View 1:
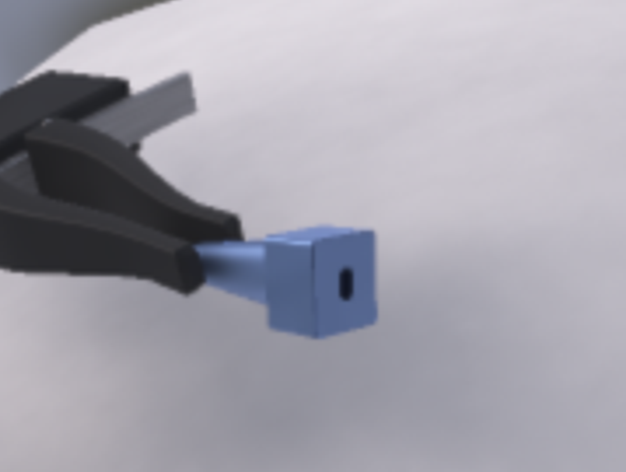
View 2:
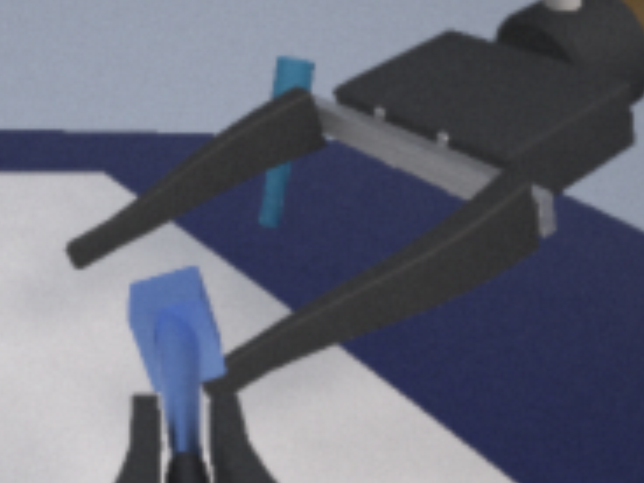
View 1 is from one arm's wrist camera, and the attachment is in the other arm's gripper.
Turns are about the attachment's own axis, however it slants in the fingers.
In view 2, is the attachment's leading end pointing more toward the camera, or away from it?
away
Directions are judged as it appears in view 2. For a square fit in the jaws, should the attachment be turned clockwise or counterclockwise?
clockwise
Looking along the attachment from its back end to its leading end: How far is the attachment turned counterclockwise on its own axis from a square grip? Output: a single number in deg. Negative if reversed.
18
